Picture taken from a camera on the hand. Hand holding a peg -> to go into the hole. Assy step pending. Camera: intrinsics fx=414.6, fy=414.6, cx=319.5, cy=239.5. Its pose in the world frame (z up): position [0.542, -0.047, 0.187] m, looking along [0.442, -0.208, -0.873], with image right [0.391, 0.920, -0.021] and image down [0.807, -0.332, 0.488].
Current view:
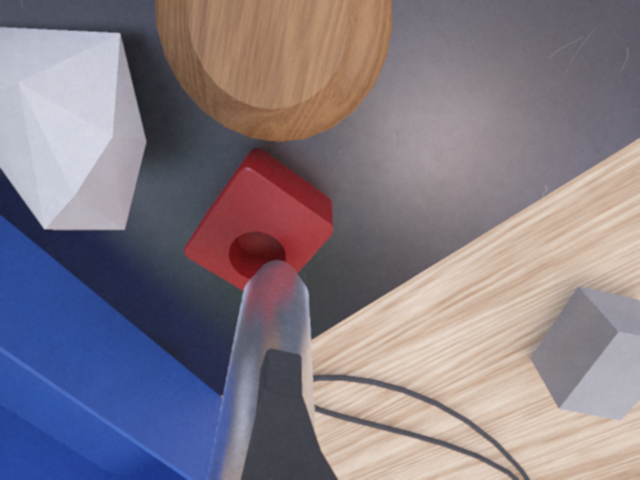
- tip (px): (277, 276)
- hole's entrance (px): (257, 256)
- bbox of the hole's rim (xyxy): [228, 231, 286, 280]
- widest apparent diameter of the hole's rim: 58 px
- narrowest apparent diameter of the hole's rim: 48 px
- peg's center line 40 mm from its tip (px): (273, 339)
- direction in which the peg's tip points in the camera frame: [-0.05, -0.45, 0.89]
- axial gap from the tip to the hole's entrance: 12.2 mm
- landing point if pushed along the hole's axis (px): (280, 261)
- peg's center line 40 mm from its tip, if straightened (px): (264, 342)
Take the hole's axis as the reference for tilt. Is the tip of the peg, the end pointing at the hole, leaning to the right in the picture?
No
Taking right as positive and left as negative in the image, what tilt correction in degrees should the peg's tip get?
4°
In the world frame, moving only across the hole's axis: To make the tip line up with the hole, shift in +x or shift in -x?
-x
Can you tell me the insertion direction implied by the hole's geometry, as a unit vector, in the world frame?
[0.00, 0.00, -1.00]
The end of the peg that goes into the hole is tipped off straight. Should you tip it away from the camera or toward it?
toward
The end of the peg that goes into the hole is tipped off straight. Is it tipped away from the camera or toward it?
away
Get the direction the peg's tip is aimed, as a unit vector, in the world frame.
[0.00, -0.08, -1.00]
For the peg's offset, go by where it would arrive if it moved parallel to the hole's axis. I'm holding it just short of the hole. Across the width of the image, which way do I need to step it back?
To the left.
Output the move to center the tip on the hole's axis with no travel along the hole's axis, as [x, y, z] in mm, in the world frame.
[-6.3, -8.5, 0.0]
